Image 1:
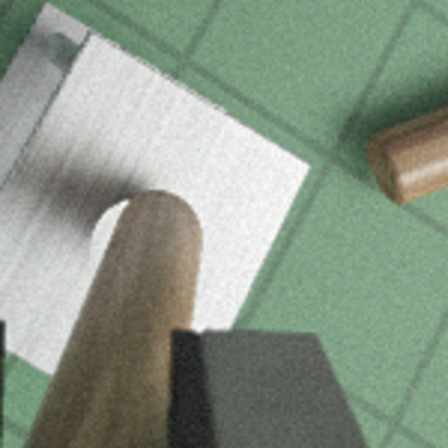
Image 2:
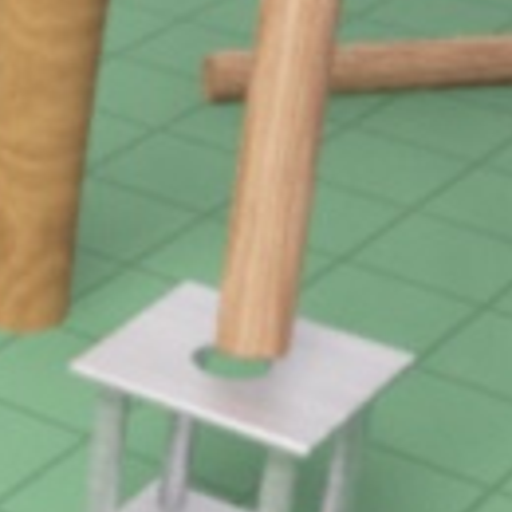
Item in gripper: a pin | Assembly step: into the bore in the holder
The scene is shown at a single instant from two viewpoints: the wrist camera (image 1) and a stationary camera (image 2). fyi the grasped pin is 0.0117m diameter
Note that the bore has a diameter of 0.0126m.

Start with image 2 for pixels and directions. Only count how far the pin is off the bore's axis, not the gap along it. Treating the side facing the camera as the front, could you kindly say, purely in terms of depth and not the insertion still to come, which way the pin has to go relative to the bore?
Toward the back

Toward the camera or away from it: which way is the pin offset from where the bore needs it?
Toward

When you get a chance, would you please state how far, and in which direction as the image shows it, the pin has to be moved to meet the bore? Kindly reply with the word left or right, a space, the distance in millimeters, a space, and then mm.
left 2.7 mm

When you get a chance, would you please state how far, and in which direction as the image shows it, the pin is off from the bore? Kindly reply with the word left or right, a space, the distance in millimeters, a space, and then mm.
right 2.7 mm

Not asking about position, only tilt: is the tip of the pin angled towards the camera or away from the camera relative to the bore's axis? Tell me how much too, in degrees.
Towards, 19°

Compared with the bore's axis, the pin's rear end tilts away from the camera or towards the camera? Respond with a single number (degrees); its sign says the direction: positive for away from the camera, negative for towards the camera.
19
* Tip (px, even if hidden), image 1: x=159, y=235
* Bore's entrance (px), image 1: x=135, y=249
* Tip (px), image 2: x=251, y=353
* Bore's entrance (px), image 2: x=231, y=360
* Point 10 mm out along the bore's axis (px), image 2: x=240, y=302
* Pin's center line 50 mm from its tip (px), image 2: x=298, y=15
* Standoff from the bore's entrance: 2.9 mm
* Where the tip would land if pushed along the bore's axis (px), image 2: x=248, y=369
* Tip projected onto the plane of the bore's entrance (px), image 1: x=154, y=228

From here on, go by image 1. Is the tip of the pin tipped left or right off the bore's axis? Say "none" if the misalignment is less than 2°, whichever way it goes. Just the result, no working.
Right

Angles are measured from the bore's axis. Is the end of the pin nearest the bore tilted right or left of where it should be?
right
